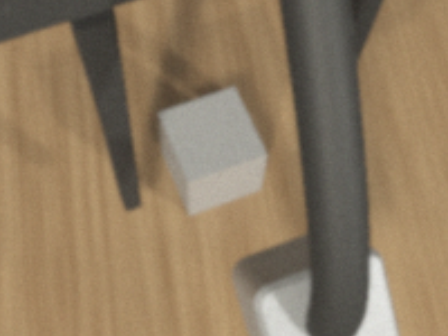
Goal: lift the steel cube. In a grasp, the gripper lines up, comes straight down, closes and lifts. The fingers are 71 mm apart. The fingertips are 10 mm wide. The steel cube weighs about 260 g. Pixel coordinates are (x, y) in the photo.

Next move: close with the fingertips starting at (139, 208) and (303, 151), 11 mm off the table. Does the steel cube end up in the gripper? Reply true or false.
true
